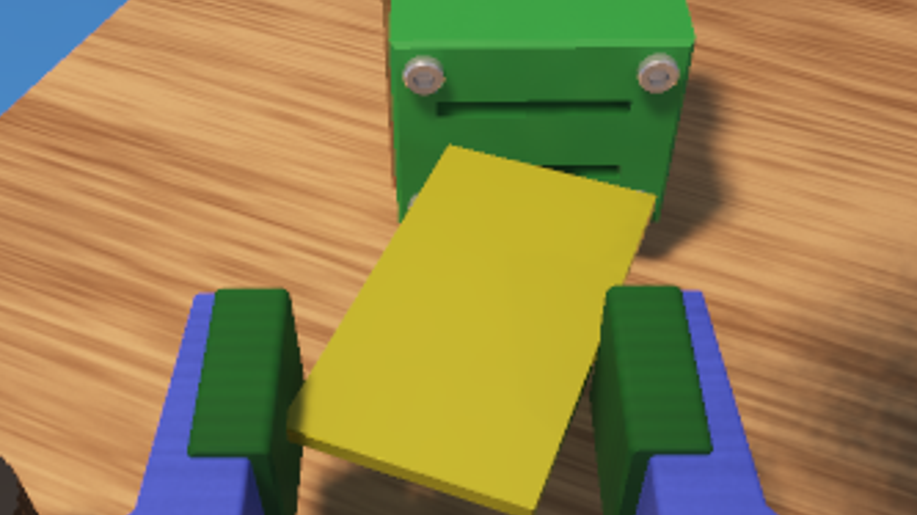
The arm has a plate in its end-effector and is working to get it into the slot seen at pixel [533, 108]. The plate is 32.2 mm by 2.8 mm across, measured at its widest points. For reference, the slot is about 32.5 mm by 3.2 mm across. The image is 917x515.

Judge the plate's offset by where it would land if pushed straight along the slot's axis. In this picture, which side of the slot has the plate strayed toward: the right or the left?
It has strayed toward the right.
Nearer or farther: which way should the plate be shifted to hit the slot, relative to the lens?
Farther
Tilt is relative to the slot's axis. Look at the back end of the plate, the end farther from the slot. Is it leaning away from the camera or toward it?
Toward it
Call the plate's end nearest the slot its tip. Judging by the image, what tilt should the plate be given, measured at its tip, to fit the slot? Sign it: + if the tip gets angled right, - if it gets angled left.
-21°
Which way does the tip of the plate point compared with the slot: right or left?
Right
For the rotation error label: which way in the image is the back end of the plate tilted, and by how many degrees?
Left, 21°
